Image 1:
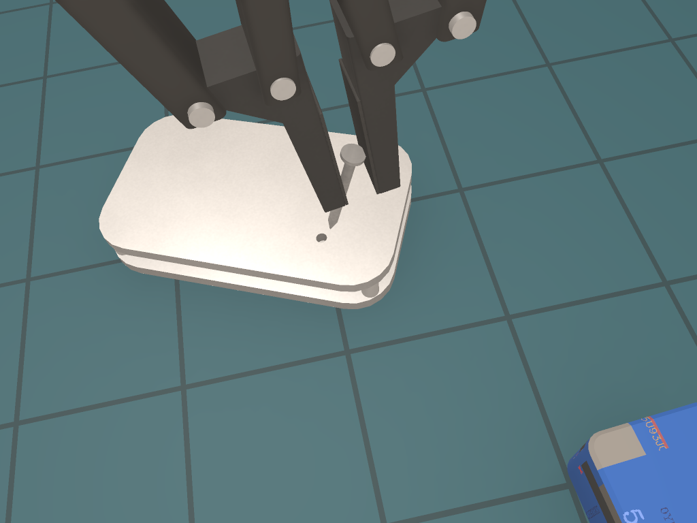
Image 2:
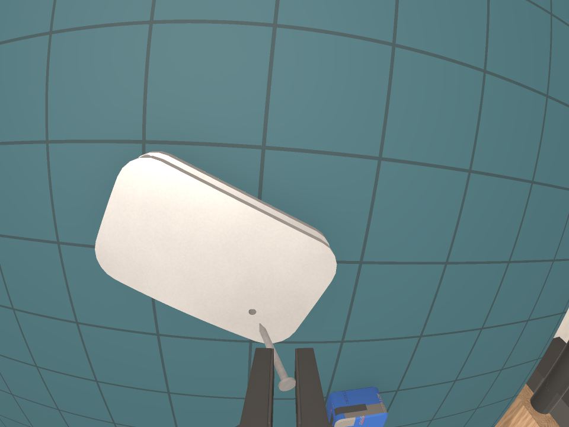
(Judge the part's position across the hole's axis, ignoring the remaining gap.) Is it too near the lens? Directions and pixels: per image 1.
Yes
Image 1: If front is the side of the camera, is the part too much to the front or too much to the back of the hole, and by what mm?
Too much to the front, 1 mm.
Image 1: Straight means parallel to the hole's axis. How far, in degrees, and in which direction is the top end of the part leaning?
15° to the right
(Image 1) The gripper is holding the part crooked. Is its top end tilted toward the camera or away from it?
toward
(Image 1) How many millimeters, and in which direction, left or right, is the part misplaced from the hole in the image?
3 mm, right
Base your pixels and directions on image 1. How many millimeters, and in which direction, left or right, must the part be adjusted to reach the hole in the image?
3 mm, left
